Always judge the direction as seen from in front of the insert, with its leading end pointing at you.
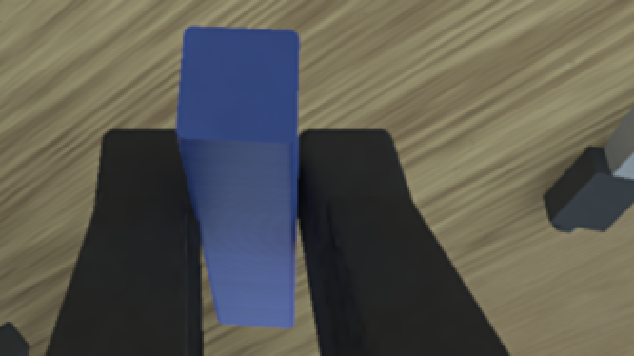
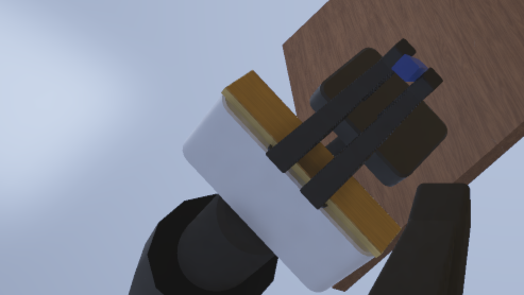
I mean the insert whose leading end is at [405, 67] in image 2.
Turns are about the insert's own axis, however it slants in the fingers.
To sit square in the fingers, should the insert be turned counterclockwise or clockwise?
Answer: clockwise
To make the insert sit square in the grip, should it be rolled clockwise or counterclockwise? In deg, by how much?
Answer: 4° clockwise
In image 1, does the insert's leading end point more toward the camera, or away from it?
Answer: away
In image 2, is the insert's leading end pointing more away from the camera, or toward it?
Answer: toward
